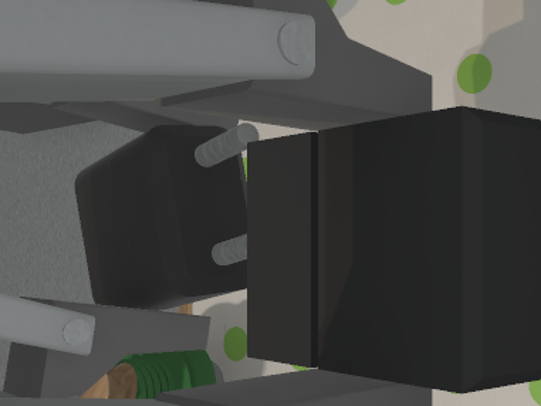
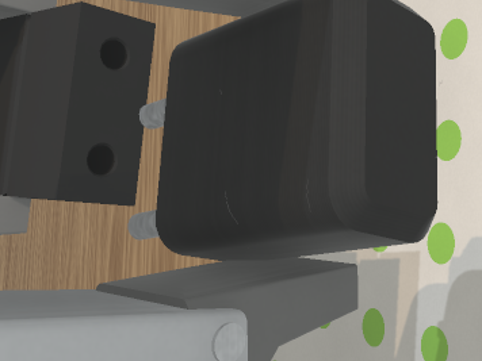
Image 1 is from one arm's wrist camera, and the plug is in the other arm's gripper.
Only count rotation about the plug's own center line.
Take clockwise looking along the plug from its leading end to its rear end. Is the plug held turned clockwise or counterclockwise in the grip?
counterclockwise
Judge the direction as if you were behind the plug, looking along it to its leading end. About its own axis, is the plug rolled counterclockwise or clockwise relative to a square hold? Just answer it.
clockwise
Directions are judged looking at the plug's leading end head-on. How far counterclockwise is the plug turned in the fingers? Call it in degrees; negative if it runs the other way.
+14
